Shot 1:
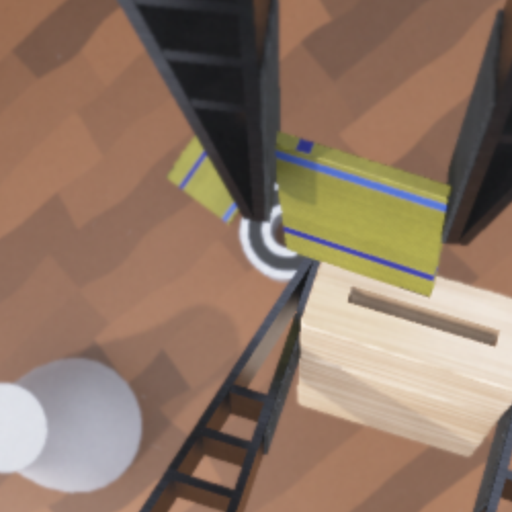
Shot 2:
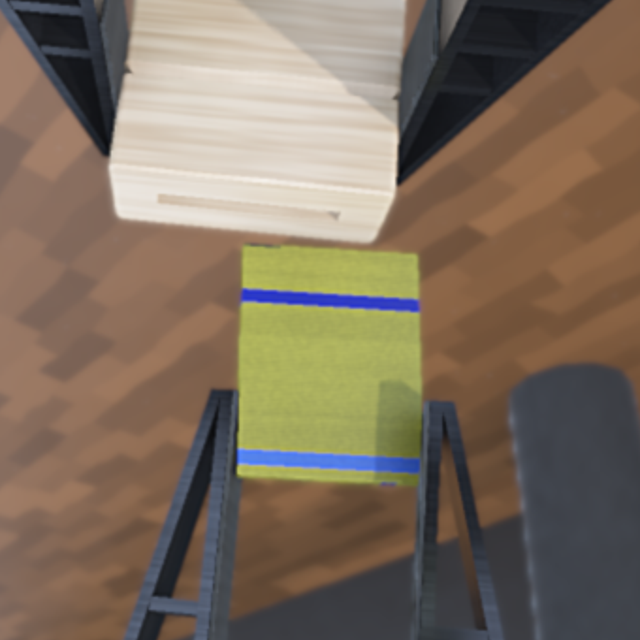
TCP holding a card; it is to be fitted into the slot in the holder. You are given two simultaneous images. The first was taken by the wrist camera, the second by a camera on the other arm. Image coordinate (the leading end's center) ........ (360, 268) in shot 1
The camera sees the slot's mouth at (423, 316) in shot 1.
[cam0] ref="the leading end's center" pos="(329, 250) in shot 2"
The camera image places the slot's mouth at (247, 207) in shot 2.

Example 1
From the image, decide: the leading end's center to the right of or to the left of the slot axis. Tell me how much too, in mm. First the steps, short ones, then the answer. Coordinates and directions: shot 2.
Leading end at (329, 250), slot at (247, 207)
Gap along the axis ≈ 3.7 mm
Pushed straight in, it lands at (331, 226)
Its miss has a component of 85.1 px to the right
Scale that way ≈ 7.33 px/mm
Offset = 85.1 / 7.33 = 11.6 mm
So: right, 11.6 mm

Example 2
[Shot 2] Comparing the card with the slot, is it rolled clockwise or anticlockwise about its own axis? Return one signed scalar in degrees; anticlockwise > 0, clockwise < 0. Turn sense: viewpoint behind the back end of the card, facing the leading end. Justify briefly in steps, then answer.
Across its leading end, its midline runs from (242, 245) to (415, 256)
Matched to the slot, that would run from (242, 247) to (417, 254)
So it's rolled about 4° clockwise
So: -4

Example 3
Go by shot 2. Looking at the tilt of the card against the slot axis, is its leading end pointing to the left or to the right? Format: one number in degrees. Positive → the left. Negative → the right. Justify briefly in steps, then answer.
Leading end at (329, 250)
30 mm back along its center line: (329, 465)
If it were straight, that would be at (313, 464)
The difference has a component of 16.3 px to the right
At about 7.82 px/mm, that's 16.3 / 7.82 = 2.1 mm
Its back end leans asin(2.1 / 30) = 4° that way, so its leading end points to the left
So: 4

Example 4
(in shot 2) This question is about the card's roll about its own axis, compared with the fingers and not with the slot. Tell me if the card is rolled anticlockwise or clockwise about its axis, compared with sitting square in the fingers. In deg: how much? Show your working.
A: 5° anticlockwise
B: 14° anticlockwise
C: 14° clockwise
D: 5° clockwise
Across its leading end, its midline runs from (242, 245) to (415, 256)
Square in the fingers, that would run from (242, 254) to (419, 247)
So it's rolled about 14° clockwise
So: C

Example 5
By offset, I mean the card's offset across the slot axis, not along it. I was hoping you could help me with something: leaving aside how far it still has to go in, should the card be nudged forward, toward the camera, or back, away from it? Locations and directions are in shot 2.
forward
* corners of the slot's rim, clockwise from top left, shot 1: (352, 285), (500, 330), (495, 347), (346, 302)
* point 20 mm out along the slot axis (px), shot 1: (441, 266)
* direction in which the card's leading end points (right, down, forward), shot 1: [0.07, 0.22, 0.97]
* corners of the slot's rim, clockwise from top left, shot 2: (156, 193), (340, 211), (337, 221), (157, 203)
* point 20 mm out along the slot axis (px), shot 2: (233, 346)
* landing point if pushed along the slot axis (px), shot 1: (358, 277)

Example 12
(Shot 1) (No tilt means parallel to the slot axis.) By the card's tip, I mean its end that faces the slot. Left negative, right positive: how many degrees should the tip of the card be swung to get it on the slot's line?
-4°

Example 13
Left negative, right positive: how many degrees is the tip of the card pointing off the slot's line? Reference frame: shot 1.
4°
